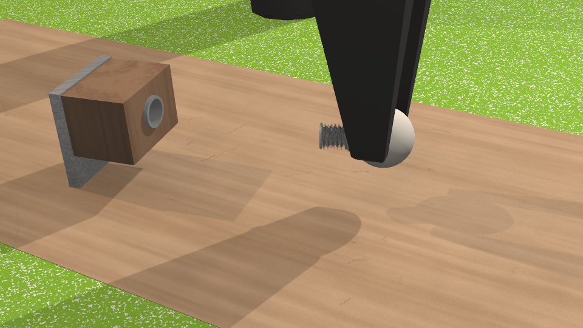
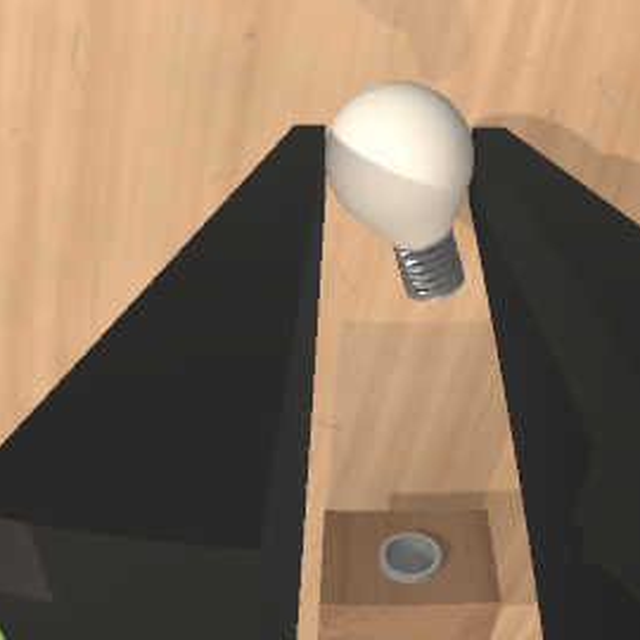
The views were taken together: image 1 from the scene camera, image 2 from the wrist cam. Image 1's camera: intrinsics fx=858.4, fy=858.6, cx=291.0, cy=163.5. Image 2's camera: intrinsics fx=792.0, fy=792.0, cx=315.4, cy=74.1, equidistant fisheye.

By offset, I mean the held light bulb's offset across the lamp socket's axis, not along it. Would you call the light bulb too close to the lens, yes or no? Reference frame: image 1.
No
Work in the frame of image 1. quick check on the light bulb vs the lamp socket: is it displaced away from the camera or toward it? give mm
away from the camera, 1.2 mm
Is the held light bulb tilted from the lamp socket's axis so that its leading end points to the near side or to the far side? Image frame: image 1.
near side
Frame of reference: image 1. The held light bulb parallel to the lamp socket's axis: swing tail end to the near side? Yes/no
yes
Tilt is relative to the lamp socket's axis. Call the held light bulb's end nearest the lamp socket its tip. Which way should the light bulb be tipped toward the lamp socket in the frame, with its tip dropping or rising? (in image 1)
rising
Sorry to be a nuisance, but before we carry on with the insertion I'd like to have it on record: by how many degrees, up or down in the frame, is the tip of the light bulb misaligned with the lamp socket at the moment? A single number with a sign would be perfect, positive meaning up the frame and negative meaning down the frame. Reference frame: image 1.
-6.3°
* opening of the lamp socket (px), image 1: (155,112)
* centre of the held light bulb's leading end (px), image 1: (319,135)
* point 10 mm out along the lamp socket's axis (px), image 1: (174,114)
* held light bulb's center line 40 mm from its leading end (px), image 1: (412,137)
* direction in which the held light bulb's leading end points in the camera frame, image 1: [-1.00, -0.02, 0.07]
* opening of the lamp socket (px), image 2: (410,554)
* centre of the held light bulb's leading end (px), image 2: (435,285)
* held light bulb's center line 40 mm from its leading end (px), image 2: (380,92)
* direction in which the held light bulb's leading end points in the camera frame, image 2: [0.29, 0.93, 0.23]
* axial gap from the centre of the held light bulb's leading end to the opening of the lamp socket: 81.1 mm
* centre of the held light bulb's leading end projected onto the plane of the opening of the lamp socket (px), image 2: (408,549)
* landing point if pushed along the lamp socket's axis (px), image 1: (156,114)
